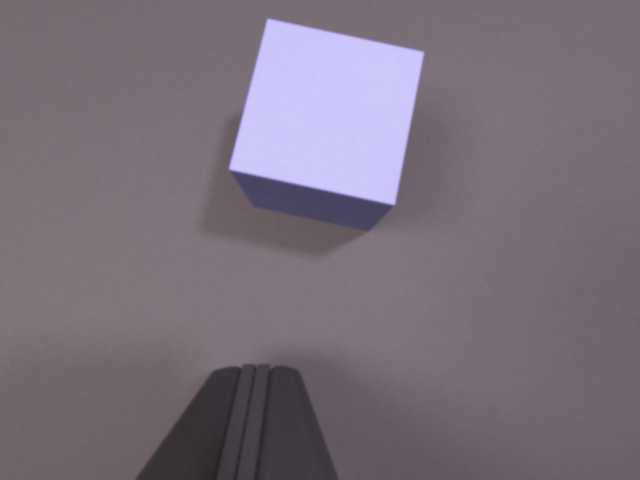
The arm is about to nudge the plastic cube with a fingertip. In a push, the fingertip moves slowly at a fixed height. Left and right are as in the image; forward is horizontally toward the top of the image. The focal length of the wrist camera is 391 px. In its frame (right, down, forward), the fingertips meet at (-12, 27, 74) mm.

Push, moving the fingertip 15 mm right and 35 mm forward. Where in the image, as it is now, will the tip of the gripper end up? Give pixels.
(338, 199)

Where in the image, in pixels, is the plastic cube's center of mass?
(326, 140)

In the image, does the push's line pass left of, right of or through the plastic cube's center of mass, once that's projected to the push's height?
Right of it

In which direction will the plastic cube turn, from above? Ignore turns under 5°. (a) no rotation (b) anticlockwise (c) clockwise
b

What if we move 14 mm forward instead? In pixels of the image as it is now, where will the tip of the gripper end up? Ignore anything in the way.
(259, 307)

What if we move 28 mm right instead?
(405, 380)
